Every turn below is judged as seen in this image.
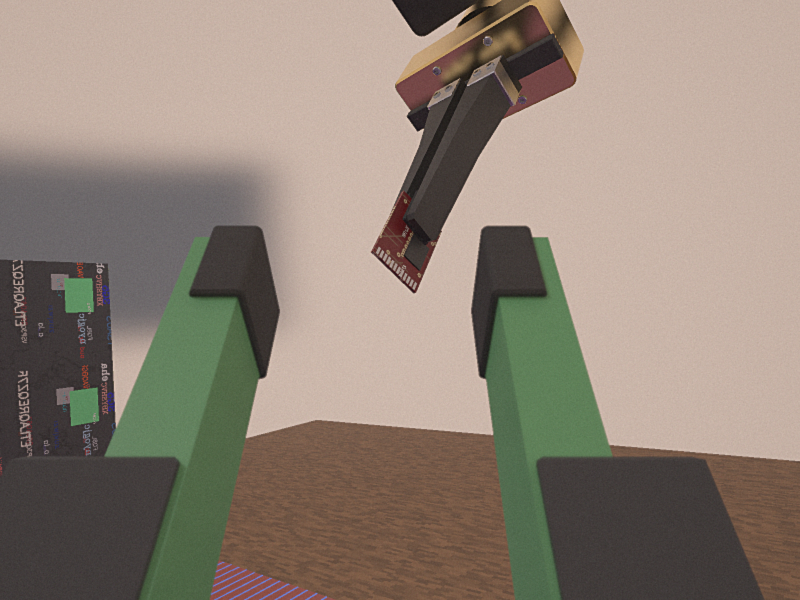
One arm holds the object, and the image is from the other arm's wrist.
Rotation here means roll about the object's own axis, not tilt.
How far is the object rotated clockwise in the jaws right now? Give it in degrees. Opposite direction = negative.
-6
